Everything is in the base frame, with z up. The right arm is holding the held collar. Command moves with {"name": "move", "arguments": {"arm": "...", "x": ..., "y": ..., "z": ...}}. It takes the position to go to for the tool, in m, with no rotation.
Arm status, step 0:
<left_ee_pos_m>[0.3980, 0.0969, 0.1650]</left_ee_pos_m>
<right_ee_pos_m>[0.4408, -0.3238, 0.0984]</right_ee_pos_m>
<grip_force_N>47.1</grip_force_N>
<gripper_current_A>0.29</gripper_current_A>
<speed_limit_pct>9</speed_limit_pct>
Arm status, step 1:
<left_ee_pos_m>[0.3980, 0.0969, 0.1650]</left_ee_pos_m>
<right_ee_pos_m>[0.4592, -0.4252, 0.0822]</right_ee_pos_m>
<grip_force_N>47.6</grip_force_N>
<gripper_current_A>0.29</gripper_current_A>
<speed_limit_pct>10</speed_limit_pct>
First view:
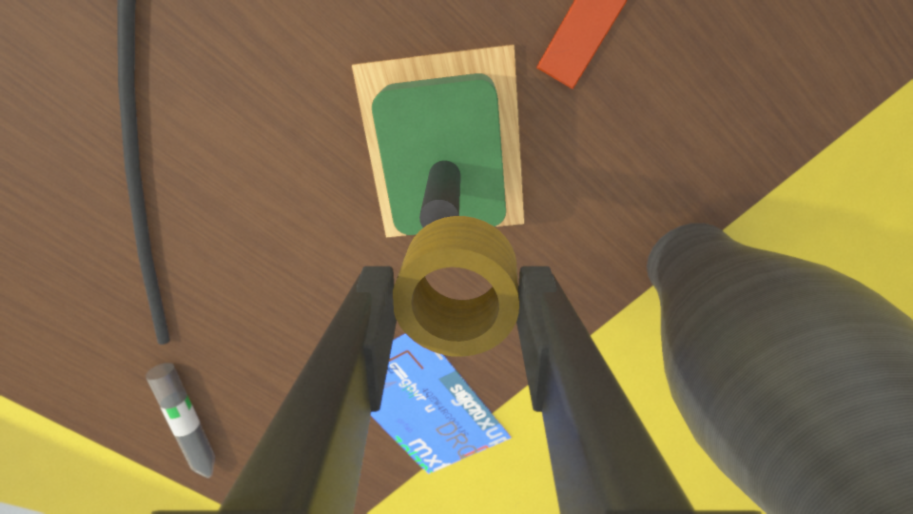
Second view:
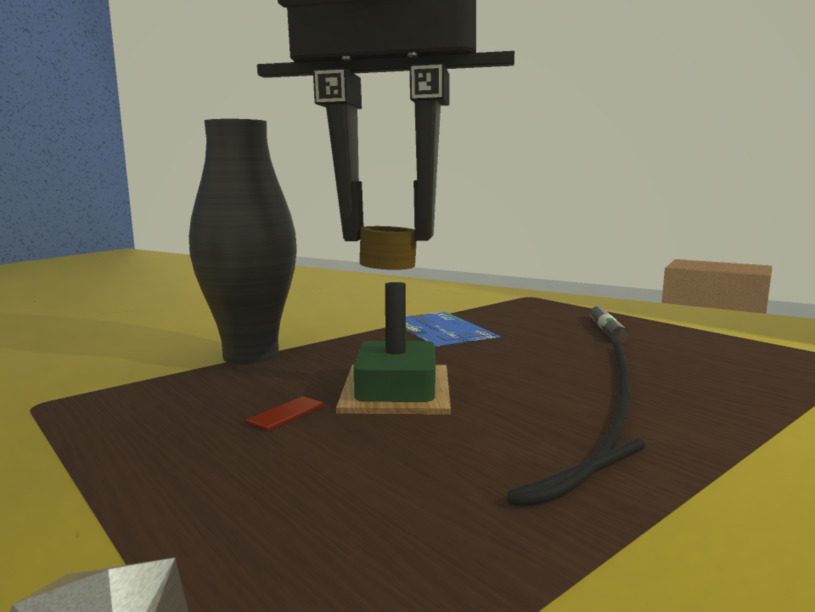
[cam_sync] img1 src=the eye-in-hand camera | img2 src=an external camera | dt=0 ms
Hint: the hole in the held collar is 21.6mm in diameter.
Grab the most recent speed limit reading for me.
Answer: 10%

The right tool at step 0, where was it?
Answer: [0.4408, -0.3238, 0.0984]

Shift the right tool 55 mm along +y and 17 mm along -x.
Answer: {"name": "move", "arguments": {"arm": "right", "x": 0.4422, "y": -0.3702, "z": 0.0822}}
